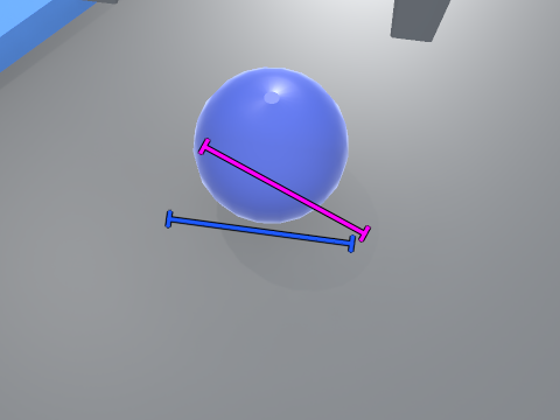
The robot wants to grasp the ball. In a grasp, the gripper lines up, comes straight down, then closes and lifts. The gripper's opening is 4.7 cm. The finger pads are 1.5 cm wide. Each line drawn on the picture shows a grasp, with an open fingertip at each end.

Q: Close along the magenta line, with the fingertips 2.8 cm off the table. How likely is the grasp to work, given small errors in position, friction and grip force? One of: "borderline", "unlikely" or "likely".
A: unlikely
